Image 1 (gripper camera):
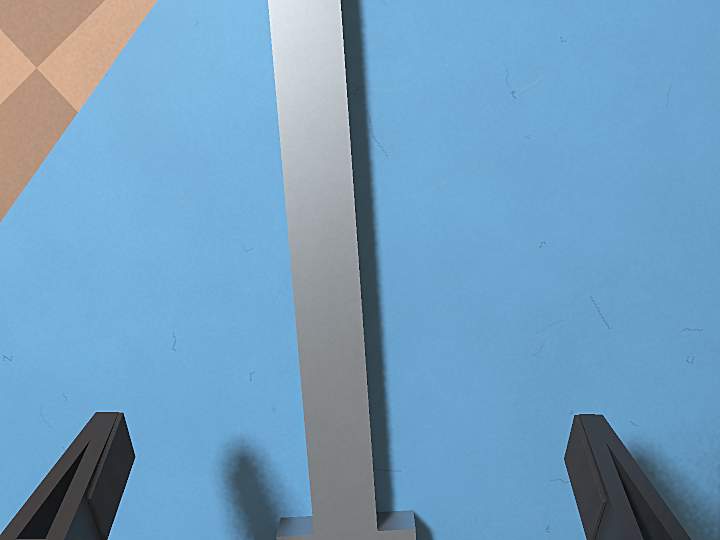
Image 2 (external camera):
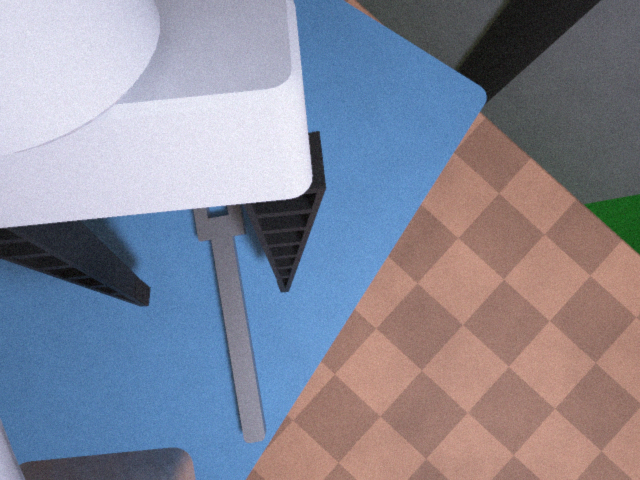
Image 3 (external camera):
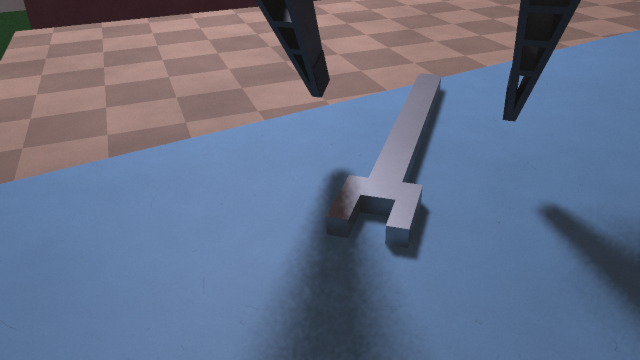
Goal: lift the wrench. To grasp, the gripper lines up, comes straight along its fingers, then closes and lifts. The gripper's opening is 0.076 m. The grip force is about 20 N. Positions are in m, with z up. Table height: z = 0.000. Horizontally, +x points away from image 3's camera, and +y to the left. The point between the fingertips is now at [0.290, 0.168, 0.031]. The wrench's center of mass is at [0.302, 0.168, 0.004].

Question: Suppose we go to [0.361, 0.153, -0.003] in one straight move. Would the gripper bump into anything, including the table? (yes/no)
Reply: yes
